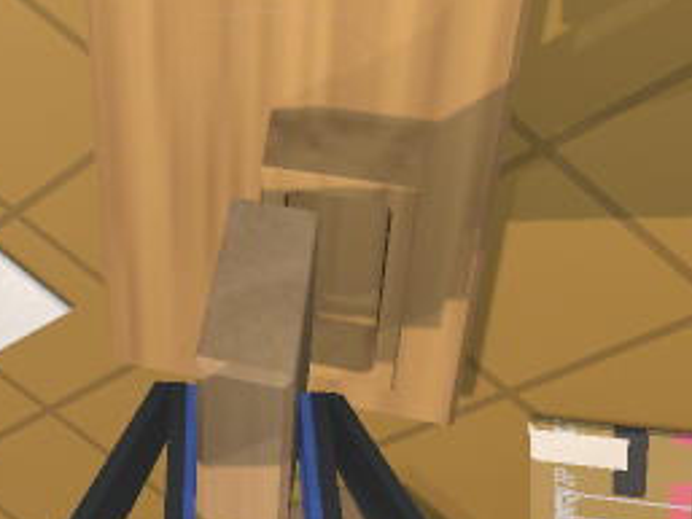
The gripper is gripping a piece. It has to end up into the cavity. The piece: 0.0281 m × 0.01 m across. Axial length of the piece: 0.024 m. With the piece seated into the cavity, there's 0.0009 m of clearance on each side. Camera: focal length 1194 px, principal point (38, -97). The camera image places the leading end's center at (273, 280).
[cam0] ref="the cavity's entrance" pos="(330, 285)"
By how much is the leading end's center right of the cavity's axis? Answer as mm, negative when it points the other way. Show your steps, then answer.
Leading end at (273, 280), cavity at (330, 285)
Gap along the axis ≈ 0.3 mm
Pushed straight in, it lands at (273, 279)
Its miss has a component of 57.7 px left
Scale that way ≈ 8.63 px/mm
Offset = 57.7 / 8.63 = 6.7 mm
So: -6.7

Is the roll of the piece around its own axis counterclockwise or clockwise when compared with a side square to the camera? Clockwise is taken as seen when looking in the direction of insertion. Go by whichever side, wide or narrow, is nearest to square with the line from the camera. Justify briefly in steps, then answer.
Across its leading end, its midline runs from (238, 274) to (308, 287)
Square to the camera, that would run from (238, 272) to (308, 289)
So it's rolled about 5° counterclockwise
So: Counterclockwise

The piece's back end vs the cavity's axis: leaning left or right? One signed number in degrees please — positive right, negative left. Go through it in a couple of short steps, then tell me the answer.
Leading end at (273, 280)
20 mm back along its center line: (247, 426)
If it were straight, that would be at (251, 427)
The difference has a component of 4.7 px left
At about 9.61 px/mm, that's 4.7 / 9.61 = 0.5 mm
Its back end leans asin(0.5 / 20) = 1° that way, so its leading end points right
So: -1

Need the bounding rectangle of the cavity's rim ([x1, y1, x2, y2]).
[276, 188, 392, 374]

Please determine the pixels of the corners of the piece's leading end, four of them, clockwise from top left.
(239, 197), (313, 209), (304, 358), (237, 344)

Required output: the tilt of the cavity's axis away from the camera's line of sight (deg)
50 deg

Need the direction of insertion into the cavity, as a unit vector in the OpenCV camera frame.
[0.27, -0.53, 0.80]

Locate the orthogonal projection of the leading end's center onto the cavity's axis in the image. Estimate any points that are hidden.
(330, 287)
